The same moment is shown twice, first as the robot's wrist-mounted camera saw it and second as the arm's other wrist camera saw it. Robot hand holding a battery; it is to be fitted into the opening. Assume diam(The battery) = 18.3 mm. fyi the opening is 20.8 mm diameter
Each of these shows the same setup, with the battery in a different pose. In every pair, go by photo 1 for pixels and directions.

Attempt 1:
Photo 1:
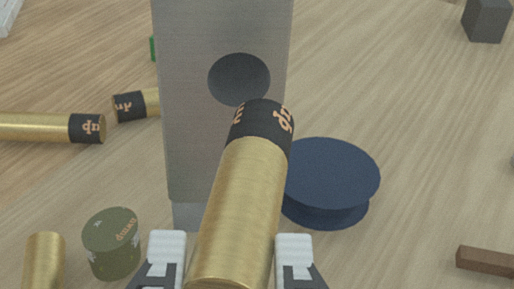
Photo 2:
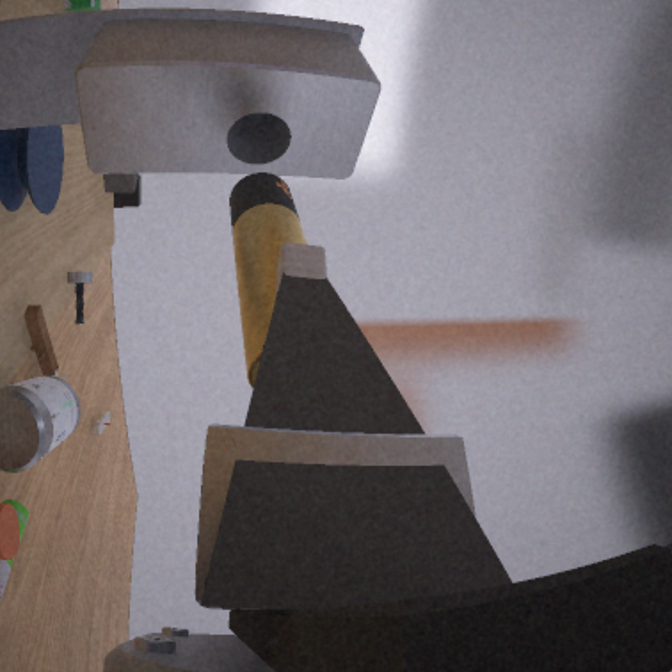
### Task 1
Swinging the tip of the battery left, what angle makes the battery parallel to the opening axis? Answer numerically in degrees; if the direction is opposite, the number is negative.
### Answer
13

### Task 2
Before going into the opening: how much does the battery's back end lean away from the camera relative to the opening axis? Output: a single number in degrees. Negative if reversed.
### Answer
-1

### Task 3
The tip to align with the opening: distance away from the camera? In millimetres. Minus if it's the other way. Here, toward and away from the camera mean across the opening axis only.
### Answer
-1.4

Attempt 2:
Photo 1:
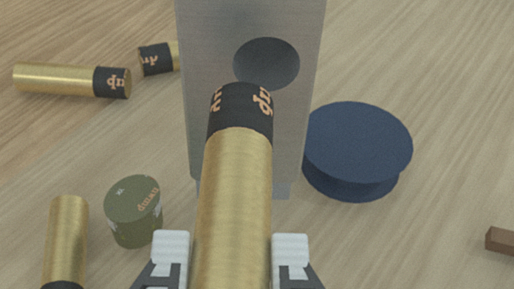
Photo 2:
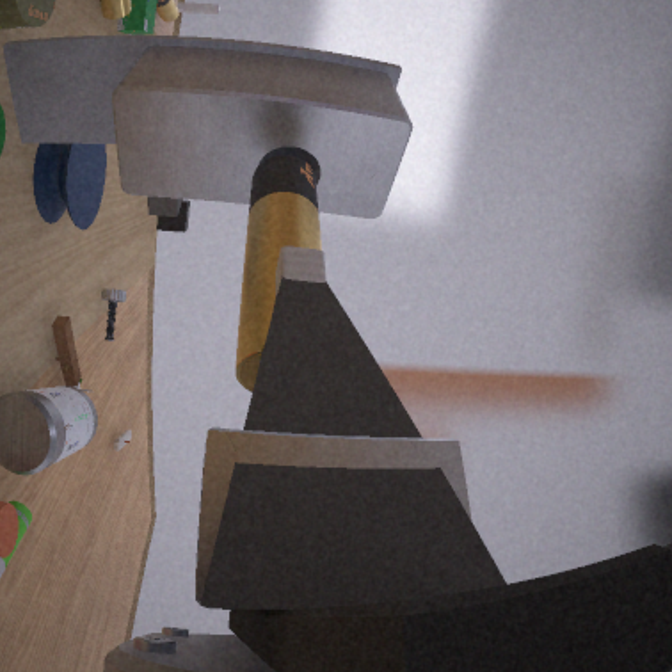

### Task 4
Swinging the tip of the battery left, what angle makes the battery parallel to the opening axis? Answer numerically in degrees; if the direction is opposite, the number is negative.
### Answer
2

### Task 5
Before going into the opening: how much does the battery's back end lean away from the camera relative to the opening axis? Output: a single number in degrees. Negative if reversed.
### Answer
0

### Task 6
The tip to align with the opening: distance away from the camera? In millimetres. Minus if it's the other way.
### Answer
-2.3

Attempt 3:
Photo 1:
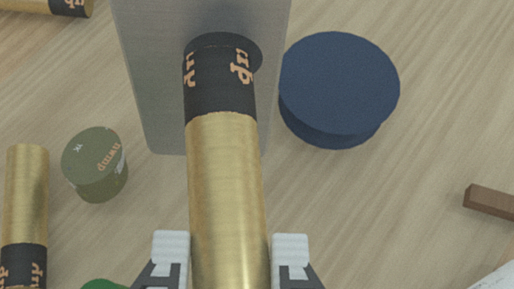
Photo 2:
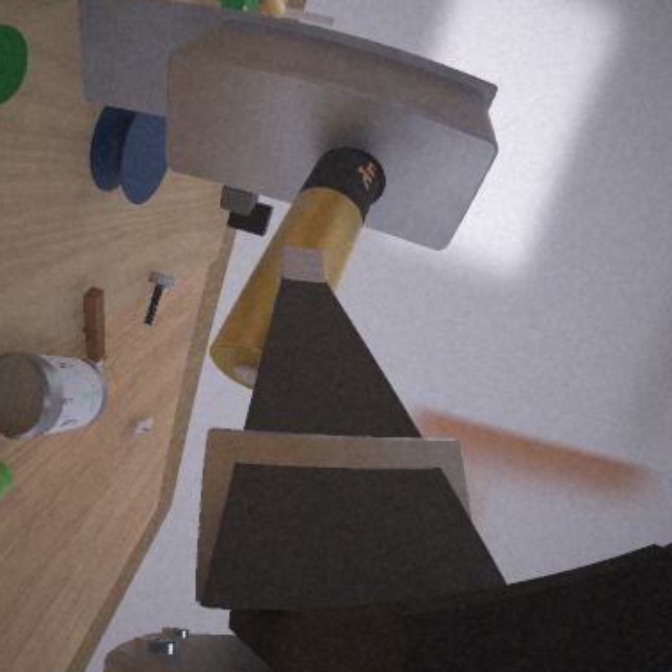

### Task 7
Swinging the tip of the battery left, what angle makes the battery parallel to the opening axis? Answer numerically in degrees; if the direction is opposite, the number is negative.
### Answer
-6

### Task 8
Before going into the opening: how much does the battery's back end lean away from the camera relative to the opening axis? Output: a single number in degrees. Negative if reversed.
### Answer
6

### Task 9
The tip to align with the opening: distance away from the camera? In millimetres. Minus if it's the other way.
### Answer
-1.0
